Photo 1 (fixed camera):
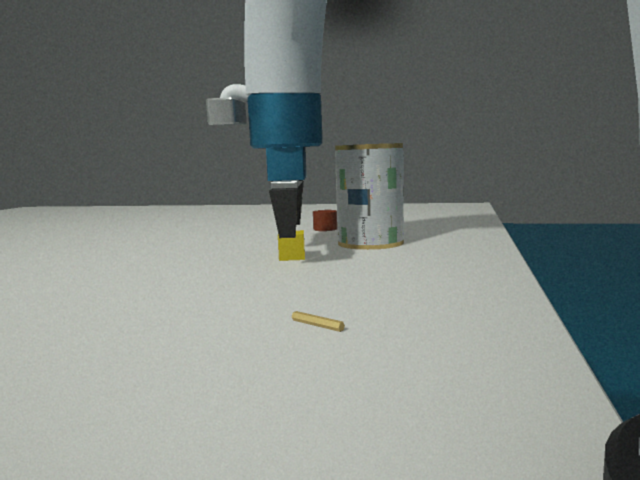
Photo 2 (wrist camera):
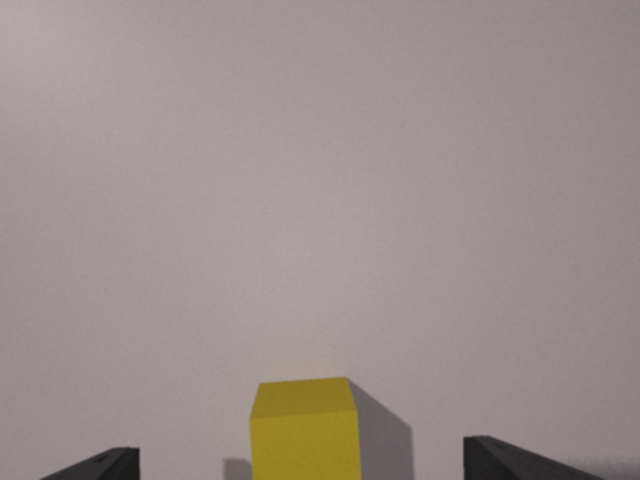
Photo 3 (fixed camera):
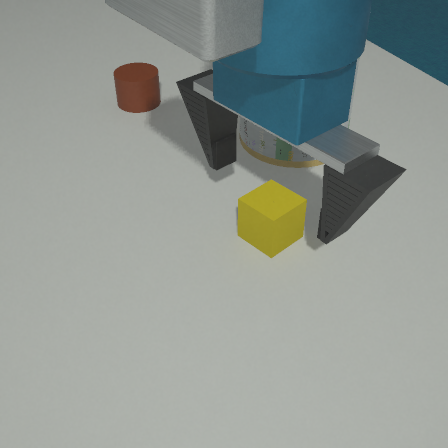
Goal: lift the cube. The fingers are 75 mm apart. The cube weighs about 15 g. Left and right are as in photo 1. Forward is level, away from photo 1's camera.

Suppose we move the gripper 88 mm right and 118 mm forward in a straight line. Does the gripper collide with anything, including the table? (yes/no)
yes
